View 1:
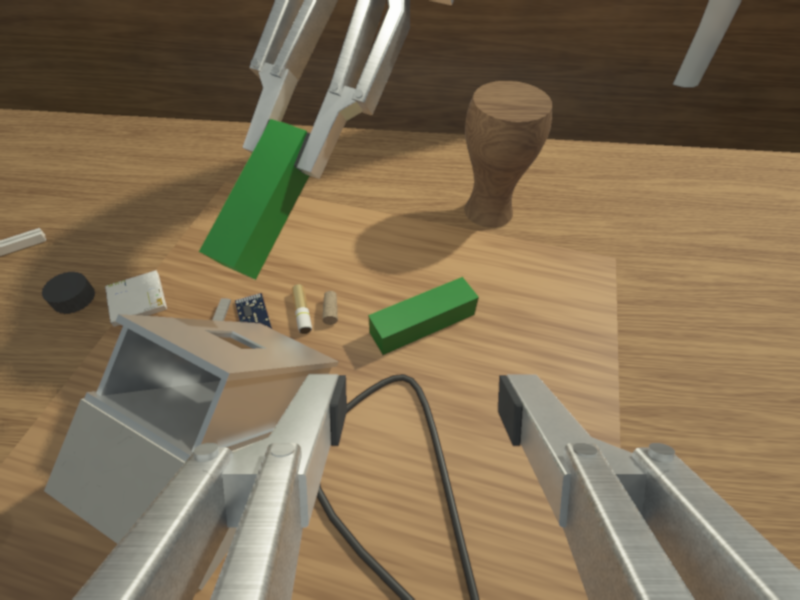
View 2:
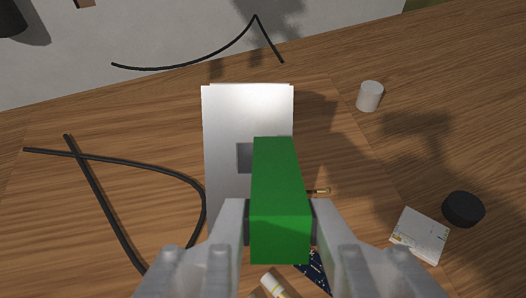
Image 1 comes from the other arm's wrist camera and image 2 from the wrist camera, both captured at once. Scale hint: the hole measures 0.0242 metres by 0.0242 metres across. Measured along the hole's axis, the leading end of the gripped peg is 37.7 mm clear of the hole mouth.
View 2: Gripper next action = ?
Swing the gripped peg's tail end 10° toward the top of the picture, pivoting on its tip. Move the gripped peg 14 mm left and 14 mm toward the bottom of the picture. Then push it straight in.
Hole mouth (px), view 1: (236, 339)
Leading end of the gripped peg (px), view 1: (227, 266)
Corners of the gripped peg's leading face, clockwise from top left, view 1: (198, 251), (233, 267), (255, 280), (222, 265)
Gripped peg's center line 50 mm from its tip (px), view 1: (269, 188)
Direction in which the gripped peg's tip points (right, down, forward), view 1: [-0.42, 0.90, -0.15]
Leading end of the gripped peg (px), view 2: (272, 153)
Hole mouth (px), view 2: (253, 159)
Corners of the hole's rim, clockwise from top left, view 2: (237, 143), (268, 143), (268, 174), (237, 174)
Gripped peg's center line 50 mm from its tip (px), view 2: (276, 194)
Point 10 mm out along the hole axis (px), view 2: (252, 162)
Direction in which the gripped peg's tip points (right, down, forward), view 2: [-0.01, -0.39, 0.92]
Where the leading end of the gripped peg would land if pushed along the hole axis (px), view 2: (270, 141)
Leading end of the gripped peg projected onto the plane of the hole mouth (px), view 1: (202, 329)
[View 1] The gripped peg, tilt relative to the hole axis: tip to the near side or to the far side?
Near side
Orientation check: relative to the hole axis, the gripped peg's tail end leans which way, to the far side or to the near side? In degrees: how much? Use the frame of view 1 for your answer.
Far side, 9°
